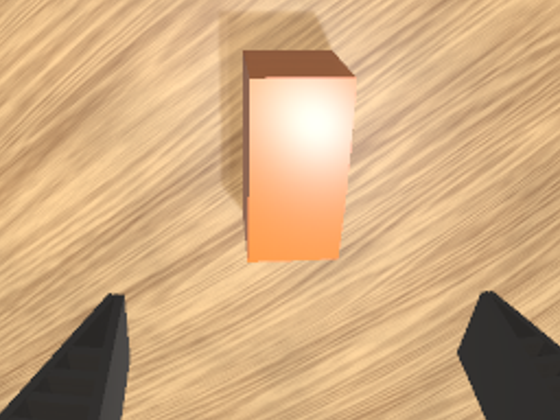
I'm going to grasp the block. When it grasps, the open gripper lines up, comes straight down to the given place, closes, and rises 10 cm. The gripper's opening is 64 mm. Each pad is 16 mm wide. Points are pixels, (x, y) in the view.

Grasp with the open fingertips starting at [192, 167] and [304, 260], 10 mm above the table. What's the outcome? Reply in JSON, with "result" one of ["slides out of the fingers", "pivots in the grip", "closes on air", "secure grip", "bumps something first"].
{"result": "slides out of the fingers"}
